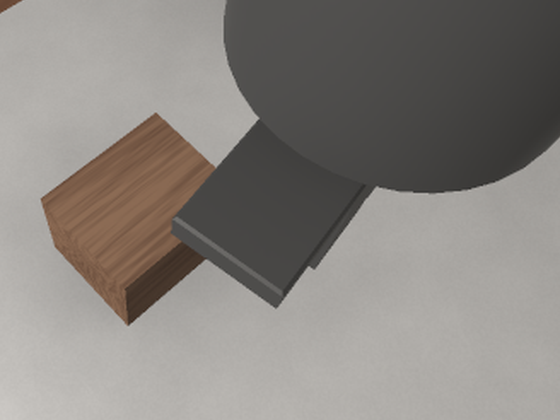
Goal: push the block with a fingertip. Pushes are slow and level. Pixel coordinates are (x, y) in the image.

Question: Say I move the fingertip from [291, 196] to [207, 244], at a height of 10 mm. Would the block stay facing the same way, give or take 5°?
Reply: No
